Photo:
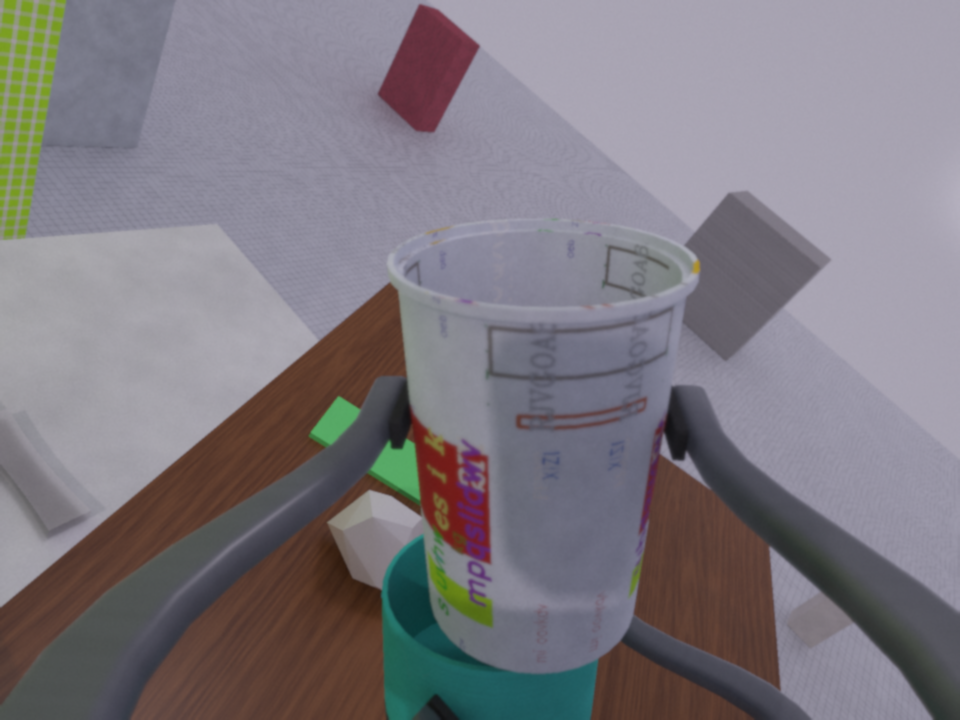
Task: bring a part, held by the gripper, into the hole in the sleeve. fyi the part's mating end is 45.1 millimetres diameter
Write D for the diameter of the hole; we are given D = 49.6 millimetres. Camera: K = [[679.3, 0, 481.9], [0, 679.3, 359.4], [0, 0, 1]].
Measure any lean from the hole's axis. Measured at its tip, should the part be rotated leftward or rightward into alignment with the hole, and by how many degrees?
Leftward, 2°
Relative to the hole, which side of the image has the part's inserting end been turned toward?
Right
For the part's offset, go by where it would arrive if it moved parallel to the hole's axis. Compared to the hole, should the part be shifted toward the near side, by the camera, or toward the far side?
Toward the far side, 6.2 mm.
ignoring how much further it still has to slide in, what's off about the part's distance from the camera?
it's too close
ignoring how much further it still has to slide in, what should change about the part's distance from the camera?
make it farther
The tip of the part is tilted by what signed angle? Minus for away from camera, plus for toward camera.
-4°
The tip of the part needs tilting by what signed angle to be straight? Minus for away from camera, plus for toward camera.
+4°
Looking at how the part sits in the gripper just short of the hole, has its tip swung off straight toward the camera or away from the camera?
Its tip has swung 4° away from the camera.
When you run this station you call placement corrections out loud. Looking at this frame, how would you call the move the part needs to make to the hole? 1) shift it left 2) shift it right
1
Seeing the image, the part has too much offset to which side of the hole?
The right
